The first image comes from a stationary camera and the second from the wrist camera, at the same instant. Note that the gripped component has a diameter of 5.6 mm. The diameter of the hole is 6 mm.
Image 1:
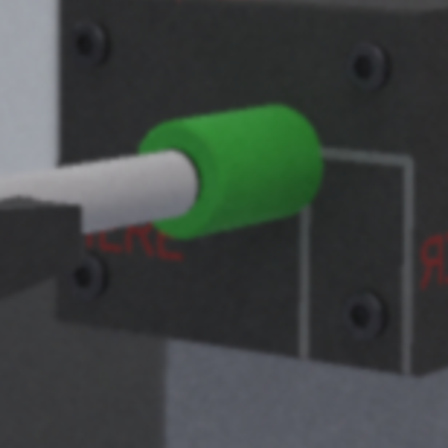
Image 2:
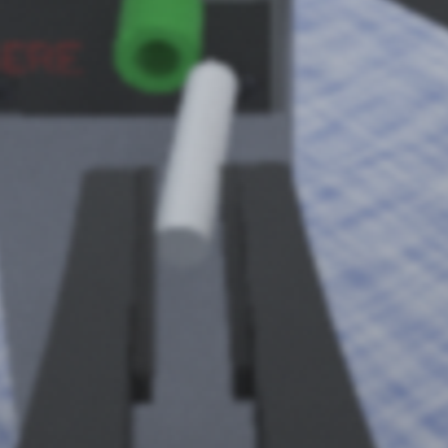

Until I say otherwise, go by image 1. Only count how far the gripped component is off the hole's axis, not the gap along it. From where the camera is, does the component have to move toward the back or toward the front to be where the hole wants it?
back

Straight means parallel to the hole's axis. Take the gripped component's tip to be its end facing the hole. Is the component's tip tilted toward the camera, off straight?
Yes.

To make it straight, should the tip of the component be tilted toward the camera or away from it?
The tip should be tilted 5° away from the camera.

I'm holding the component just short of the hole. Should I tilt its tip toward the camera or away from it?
Away from the camera.
